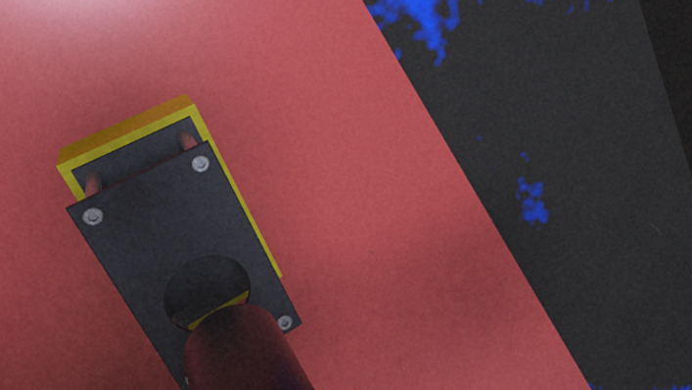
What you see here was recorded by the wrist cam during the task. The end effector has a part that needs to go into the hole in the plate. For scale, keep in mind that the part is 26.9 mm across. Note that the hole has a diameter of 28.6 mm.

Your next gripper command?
Shift the part 1.4 mm left and 2.6 mm to the far side. Then push it straight in.
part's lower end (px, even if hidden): x=232, y=345
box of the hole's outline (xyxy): [163, 254, 250, 333]
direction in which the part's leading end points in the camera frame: [-0.47, -0.16, 0.87]
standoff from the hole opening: 40.9 mm
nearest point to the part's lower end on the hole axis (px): x=230, y=355
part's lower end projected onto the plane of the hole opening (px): x=210, y=286
